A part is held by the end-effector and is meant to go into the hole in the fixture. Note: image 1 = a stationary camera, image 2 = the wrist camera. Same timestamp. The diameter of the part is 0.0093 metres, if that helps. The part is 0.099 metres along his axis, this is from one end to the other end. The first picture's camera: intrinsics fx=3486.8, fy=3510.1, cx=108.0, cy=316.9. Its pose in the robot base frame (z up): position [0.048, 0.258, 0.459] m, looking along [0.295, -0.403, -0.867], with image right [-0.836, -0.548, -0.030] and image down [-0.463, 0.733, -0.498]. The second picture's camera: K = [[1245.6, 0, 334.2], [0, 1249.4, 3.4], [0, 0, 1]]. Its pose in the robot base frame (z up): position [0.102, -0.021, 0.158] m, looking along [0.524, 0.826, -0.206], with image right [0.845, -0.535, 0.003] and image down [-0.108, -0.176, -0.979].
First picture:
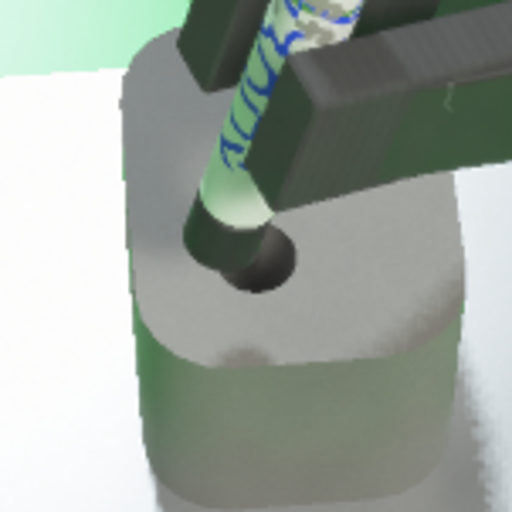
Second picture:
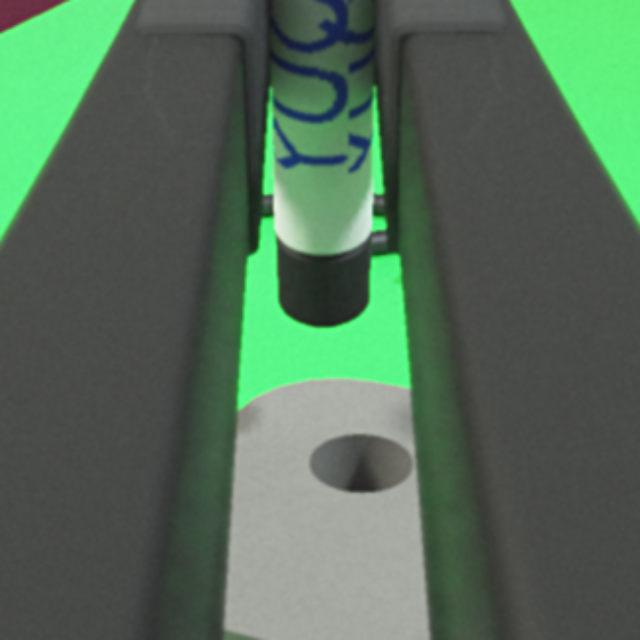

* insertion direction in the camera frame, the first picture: [0.03, 0.50, 0.87]
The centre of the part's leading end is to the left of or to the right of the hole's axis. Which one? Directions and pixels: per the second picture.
left
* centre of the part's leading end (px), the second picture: (324, 303)
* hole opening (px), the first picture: (256, 257)
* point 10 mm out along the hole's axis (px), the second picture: (361, 366)
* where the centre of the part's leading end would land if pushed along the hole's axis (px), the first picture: (218, 301)
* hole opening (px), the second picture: (361, 462)
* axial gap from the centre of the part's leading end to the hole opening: 13 mm
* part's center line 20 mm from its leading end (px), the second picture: (322, 134)
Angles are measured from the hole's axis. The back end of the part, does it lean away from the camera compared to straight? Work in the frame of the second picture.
No
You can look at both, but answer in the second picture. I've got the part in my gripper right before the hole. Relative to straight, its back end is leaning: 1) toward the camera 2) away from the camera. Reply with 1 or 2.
1
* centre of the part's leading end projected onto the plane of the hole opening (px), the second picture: (323, 424)
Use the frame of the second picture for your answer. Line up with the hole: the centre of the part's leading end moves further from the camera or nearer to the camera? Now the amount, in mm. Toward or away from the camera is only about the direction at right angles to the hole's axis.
7 mm nearer
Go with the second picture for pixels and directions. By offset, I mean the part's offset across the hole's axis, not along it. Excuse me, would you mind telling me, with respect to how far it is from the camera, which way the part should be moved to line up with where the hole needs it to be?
Nearer the camera
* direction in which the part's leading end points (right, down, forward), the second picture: [0.00, 0.89, 0.46]
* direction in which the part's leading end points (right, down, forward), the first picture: [-0.22, 0.58, 0.79]
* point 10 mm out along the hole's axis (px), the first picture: (256, 214)
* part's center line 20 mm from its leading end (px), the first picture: (260, 141)
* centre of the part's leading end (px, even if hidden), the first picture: (218, 245)
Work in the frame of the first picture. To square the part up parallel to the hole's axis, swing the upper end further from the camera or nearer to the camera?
nearer
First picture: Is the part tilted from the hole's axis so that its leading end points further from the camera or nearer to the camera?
nearer
